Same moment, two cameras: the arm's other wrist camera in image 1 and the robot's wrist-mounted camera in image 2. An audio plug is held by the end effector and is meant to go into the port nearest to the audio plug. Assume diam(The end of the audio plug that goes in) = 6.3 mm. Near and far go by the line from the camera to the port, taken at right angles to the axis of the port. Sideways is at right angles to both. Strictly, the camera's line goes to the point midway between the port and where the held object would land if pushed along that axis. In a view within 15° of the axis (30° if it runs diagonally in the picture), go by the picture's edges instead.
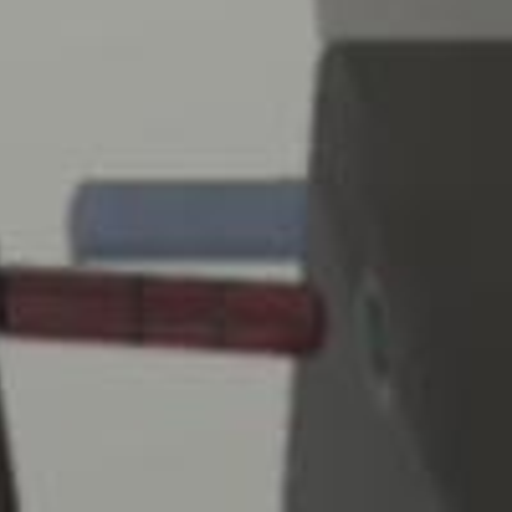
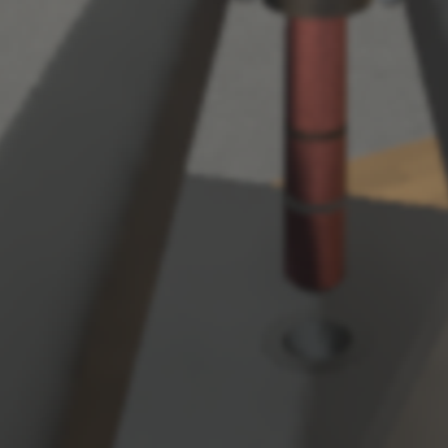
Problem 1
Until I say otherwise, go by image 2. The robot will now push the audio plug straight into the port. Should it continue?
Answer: No. Tilt the audio plug's rear end 3.8 deg to the left, pivoting on its tip. Move the audio plug 0.0032 m toward the viewer. Then push it straight in.
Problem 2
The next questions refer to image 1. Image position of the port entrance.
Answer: (377, 338)
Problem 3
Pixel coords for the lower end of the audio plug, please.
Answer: (319, 320)
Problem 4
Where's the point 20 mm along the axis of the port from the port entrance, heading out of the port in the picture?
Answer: (154, 340)
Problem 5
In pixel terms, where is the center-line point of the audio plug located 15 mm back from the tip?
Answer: (156, 310)
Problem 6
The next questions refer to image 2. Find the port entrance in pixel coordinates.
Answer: (317, 339)
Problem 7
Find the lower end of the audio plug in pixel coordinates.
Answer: (314, 281)
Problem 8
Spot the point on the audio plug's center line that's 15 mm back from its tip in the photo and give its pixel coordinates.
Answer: (315, 141)
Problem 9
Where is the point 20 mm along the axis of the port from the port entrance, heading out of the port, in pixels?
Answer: (304, 151)
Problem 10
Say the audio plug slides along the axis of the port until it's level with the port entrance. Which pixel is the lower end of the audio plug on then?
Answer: (316, 321)
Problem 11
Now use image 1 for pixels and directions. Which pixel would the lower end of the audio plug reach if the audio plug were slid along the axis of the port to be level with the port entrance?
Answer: (368, 320)
